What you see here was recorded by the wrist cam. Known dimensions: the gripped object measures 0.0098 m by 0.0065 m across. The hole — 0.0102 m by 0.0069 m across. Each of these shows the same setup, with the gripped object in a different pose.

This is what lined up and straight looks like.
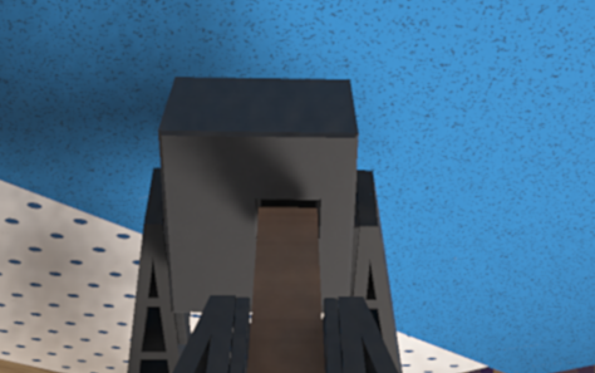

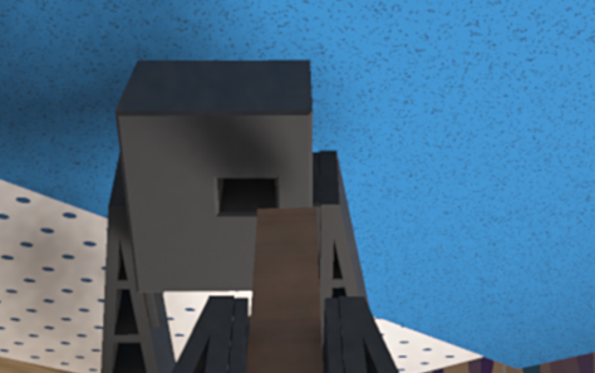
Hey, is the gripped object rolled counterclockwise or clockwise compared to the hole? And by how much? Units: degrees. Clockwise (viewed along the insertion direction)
Counterclockwise, 2.3 deg
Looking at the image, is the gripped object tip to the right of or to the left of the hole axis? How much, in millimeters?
Right, 7 mm
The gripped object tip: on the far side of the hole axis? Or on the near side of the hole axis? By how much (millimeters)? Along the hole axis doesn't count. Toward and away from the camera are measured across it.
Far side, 2 mm
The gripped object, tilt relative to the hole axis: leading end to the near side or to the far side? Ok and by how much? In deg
0.0 deg
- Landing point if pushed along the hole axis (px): (287, 207)
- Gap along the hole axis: 6 mm

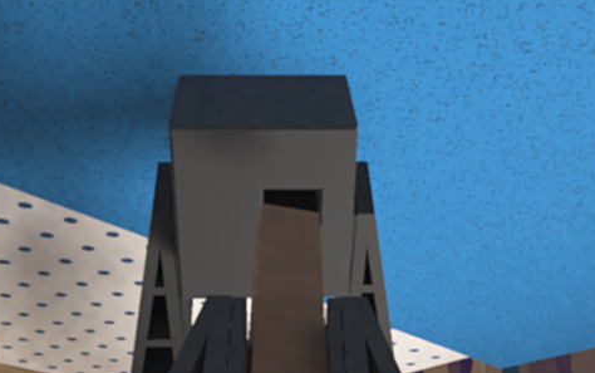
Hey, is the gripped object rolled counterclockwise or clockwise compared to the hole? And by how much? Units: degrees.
Clockwise, 10.2 deg
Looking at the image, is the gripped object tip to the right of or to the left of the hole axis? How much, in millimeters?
Left, 1 mm
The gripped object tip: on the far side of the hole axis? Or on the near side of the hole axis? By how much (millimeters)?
Near side, 3 mm
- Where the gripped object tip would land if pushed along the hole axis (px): (285, 195)
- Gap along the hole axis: 10 mm

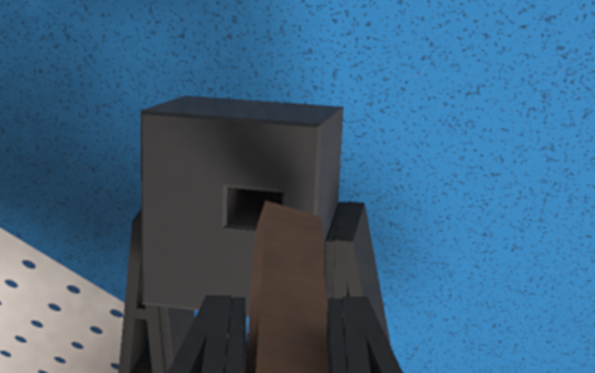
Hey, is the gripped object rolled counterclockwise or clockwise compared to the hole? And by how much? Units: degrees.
Clockwise, 16.8 deg
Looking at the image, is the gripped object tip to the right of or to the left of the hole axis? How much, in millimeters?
Right, 7 mm
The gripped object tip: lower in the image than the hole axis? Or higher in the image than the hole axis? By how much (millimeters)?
Lower, 1 mm
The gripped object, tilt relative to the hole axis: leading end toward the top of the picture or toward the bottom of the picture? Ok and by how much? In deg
Up, 15.8 deg
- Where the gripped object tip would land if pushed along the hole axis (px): (294, 216)
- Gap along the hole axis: 5 mm

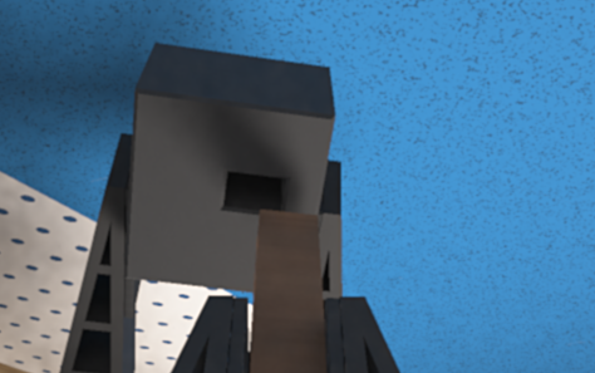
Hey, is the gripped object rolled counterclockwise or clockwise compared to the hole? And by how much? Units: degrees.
Counterclockwise, 1.7 deg
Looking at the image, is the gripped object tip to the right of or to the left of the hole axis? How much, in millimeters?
Right, 6 mm
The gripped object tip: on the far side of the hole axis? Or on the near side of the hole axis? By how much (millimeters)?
Far side, 5 mm
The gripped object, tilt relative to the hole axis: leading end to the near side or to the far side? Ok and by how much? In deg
0.0 deg
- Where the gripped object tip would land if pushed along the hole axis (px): (286, 219)
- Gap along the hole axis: 3 mm

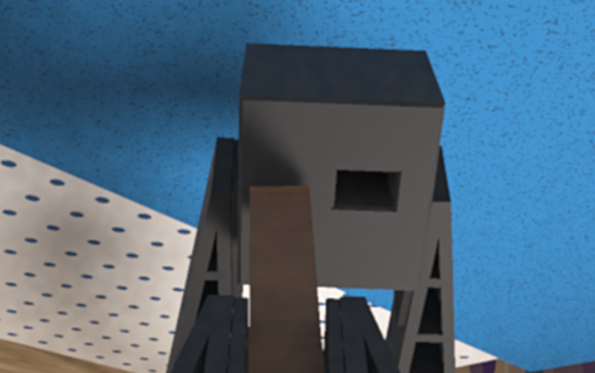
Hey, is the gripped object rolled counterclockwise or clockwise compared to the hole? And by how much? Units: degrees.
Counterclockwise, 1.6 deg
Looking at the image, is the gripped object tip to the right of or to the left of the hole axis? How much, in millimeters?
Left, 15 mm
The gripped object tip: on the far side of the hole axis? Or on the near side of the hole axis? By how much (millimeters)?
Far side, 1 mm
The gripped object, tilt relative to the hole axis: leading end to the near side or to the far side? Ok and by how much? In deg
Near side, 8.0 deg
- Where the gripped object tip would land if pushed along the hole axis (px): (279, 198)
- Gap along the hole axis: 1 mm

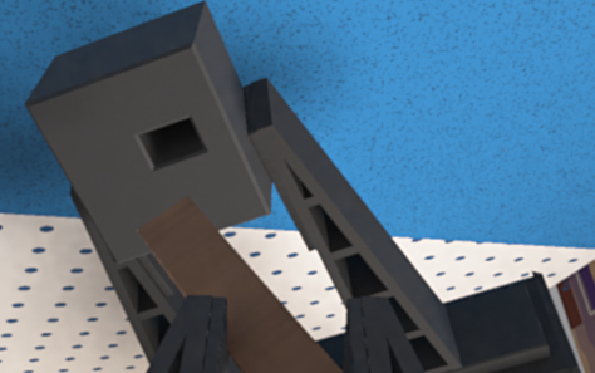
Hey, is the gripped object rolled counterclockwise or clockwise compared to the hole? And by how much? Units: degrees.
Counterclockwise, 1.0 deg
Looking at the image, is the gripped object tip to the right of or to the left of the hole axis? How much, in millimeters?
Right, 3 mm
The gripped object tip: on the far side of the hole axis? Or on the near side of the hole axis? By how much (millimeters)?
Far side, 4 mm
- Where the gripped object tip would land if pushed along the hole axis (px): (182, 166)
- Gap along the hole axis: 21 mm

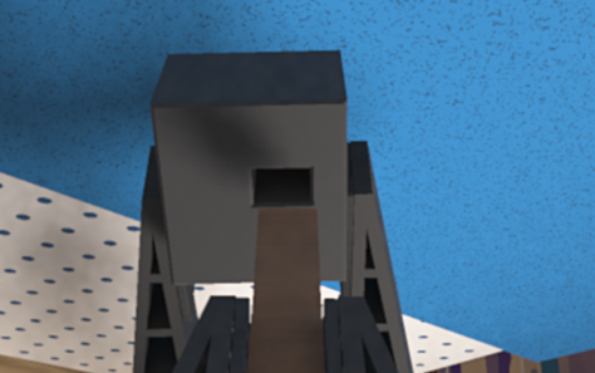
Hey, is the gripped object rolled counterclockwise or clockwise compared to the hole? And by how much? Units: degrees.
Clockwise, 2.3 deg
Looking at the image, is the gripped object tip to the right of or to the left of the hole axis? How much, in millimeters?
Right, 1 mm
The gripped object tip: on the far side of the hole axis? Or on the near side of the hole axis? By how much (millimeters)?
Far side, 4 mm
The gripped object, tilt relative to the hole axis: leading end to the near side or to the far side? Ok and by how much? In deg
0.0 deg
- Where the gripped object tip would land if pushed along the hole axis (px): (287, 204)
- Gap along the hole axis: 7 mm
